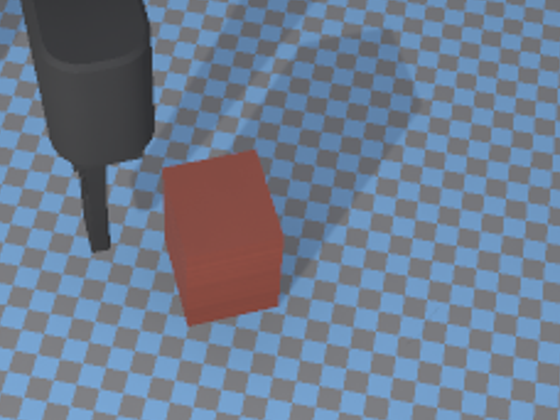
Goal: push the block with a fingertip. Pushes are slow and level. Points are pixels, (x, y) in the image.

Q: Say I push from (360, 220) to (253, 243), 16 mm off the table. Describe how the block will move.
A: It slides along with almost no turn.

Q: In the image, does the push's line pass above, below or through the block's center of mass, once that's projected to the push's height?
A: Through it

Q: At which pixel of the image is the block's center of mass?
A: (221, 238)

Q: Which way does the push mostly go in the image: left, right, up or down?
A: left
